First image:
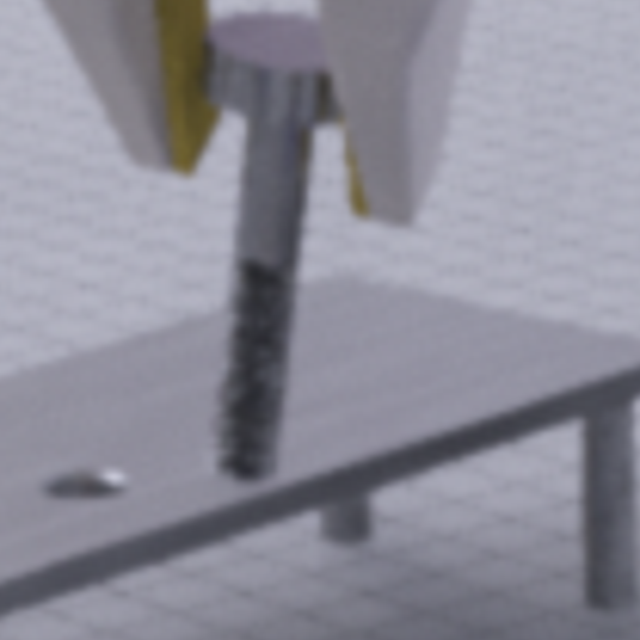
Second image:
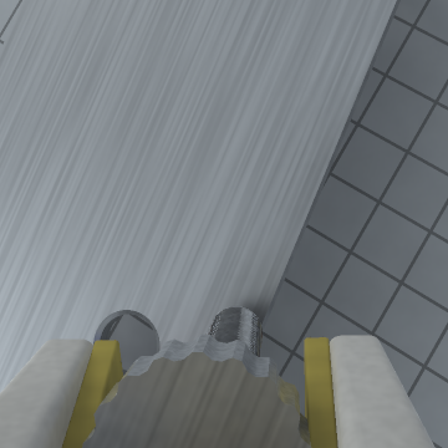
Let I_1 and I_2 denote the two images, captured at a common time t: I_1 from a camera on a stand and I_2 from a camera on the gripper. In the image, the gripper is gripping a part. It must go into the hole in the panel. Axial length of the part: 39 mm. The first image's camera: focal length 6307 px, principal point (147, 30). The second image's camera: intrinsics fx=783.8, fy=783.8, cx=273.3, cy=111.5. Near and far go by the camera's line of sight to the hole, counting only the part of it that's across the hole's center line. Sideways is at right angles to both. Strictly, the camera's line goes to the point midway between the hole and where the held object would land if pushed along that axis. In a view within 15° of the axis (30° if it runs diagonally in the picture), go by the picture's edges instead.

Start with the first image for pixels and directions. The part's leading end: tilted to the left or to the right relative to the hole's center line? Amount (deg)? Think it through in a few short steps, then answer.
Leading end at (242, 469)
30 mm back along its center line: (279, 142)
If it were straight, that would be at (230, 126)
The difference has a component of 47.7 px to the right
At about 11.94 px/mm, that's 47.7 / 11.94 = 4.0 mm
Its back end leans asin(4.0 / 30) = 8° that way, so its leading end points to the left
=> 8 degrees left

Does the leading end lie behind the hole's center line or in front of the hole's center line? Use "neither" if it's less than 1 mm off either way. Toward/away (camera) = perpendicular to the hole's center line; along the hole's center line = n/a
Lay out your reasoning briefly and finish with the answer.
The first image: leading end at (242, 469), hole at (85, 485)
The second image: leading end at (236, 331), hole at (126, 345)
Let g be the gap along the axis, d the offset away from the first image's camera, and s the offset to the right in the first image
s ≈ 13.4 mm
In the first image it looks 0.8 mm out along the axis: 0.96 g + 0.29 d = 0.8
In the second image it looks 3.3 mm across the axis (down is positive): -1.0 d + 0.02 s = 3.3
Solving: g = 1.7 mm, d = -3.0 mm
=> in front

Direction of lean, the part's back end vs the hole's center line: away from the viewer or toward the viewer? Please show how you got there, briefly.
If it were straight, the part would be seen about 73° from end-on
It's seen about 66° from end-on
Its back end leans 73 - 66 = 7° toward the viewer, so its leading end points away from the viewer
=> toward
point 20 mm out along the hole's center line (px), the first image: (76, 259)
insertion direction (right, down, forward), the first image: [0.04, 0.97, 0.22]
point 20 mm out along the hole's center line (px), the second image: (45, 380)
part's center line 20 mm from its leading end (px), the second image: (221, 382)
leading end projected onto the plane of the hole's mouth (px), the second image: (240, 329)
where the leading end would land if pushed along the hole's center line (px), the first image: (243, 489)
